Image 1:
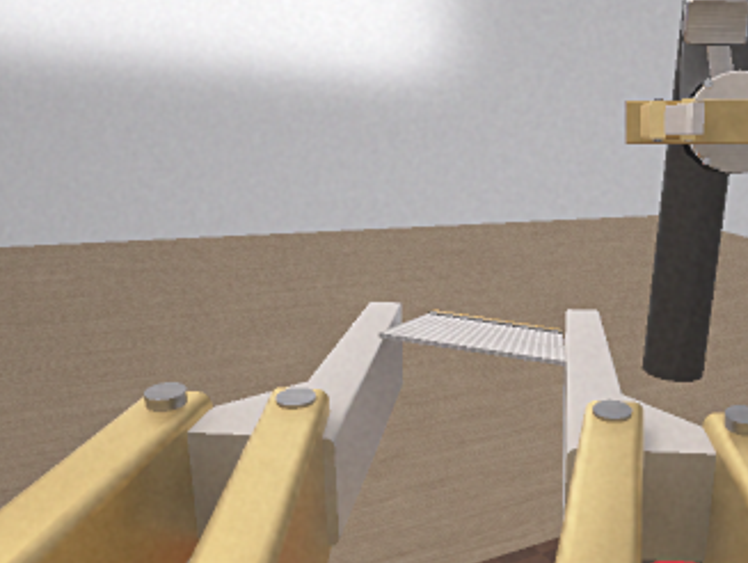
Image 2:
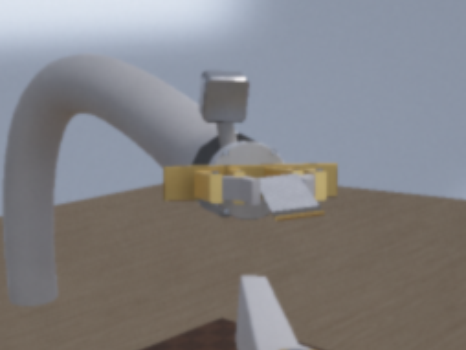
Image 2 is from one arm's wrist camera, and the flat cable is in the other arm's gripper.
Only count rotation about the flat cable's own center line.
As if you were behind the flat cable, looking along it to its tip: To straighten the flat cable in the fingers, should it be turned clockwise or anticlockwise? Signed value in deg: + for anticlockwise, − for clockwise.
6
